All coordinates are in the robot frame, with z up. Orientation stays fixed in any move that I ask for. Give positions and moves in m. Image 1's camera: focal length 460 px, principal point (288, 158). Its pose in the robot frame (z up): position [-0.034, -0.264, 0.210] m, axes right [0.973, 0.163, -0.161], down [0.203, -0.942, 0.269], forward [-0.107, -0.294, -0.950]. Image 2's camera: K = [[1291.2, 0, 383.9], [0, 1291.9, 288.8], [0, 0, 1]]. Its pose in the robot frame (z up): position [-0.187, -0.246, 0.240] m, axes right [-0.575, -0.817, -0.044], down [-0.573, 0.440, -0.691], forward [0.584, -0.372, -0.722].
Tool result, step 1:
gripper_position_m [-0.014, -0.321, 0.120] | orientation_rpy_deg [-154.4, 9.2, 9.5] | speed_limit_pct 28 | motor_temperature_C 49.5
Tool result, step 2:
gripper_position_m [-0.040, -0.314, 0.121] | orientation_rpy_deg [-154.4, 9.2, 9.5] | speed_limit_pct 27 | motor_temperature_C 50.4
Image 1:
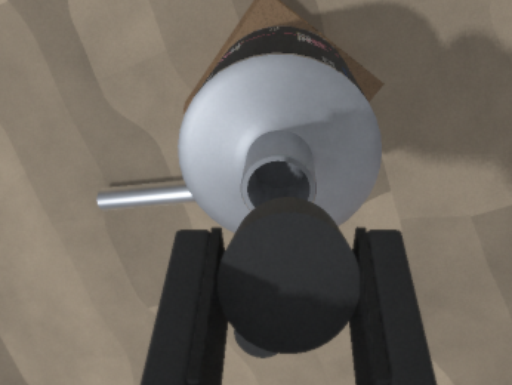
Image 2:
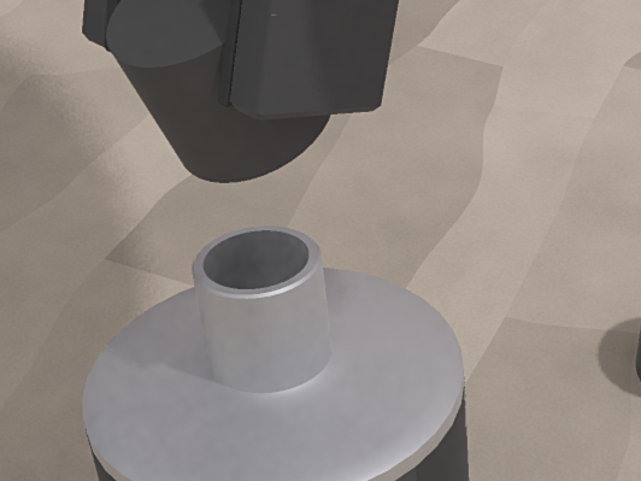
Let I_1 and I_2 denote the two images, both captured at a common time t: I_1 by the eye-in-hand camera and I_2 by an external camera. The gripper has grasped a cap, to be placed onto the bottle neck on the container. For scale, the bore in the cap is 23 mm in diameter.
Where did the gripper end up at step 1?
[-0.014, -0.321, 0.120]
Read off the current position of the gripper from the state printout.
[-0.040, -0.314, 0.121]
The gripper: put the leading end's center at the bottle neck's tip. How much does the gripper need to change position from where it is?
[-0.007, 0.007, -0.021]
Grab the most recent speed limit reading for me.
27%
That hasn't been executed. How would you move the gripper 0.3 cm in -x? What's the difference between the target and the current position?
[-0.003, 0.000, 0.000]
